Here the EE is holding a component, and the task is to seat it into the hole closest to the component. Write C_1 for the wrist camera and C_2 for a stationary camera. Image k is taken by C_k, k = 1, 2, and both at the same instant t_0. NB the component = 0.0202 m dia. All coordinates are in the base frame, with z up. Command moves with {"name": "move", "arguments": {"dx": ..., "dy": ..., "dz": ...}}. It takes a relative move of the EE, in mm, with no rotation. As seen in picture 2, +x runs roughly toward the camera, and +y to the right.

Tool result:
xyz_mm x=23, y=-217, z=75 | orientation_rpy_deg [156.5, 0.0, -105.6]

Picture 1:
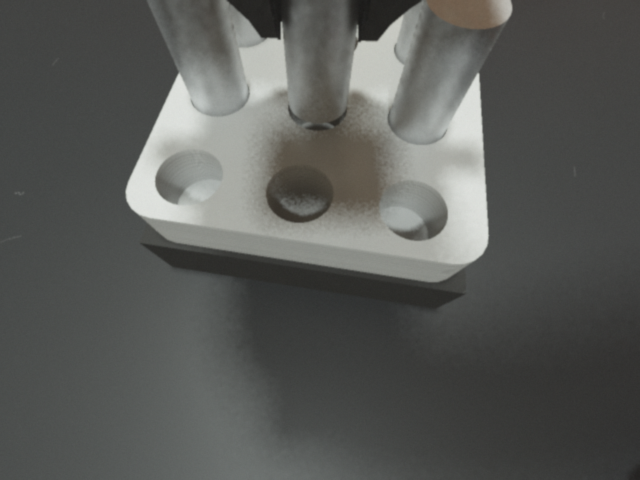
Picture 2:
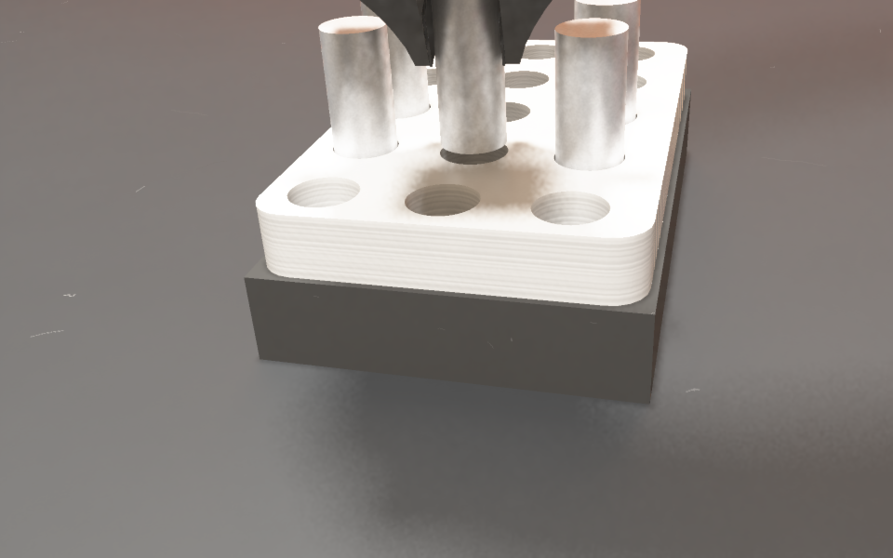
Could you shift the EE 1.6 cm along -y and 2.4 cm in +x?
{"name": "move", "arguments": {"dx": 24, "dy": -16, "dz": 0}}

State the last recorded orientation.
[156.5, 0.0, -105.6]
